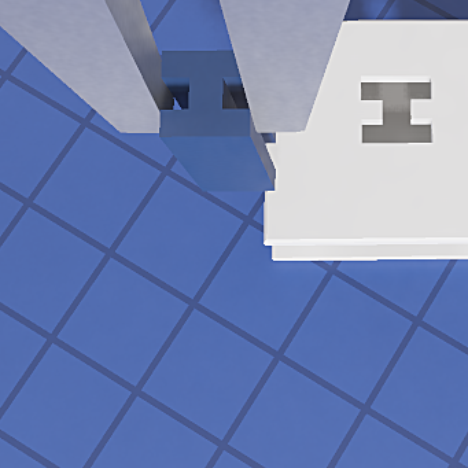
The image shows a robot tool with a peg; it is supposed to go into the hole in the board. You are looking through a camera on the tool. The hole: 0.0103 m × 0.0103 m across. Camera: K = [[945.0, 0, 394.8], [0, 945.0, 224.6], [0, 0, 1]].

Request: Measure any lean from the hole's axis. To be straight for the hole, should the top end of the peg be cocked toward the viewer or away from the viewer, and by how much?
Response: Away from the viewer, 2°

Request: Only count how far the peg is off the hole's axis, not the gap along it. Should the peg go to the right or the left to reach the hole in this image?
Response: The right

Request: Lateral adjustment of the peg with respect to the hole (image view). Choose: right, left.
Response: Right

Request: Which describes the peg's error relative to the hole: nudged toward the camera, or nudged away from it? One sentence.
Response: It's nudged toward the camera.
